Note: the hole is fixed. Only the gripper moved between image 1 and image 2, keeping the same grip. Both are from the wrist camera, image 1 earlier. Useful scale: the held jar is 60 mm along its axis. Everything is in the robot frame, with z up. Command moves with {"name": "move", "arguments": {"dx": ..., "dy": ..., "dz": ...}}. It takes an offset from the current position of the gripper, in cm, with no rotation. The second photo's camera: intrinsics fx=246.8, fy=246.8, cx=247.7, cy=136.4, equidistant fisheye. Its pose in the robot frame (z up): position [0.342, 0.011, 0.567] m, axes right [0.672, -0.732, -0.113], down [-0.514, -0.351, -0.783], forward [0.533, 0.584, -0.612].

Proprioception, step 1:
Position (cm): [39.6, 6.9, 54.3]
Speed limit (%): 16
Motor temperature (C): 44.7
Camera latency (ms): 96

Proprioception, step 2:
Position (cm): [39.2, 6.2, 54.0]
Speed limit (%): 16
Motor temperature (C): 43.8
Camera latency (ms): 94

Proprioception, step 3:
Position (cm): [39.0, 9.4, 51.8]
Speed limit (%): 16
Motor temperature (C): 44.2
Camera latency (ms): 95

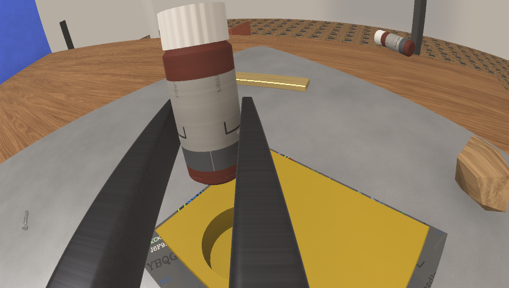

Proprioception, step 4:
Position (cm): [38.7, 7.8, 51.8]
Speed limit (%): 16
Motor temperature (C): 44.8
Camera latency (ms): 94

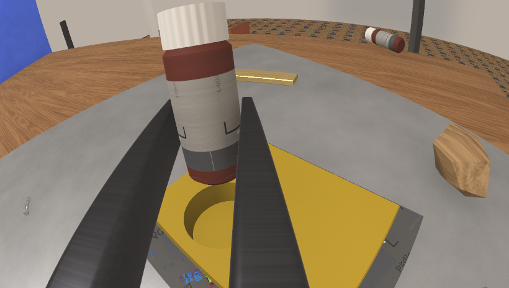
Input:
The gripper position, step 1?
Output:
[39.6, 6.9, 54.3]
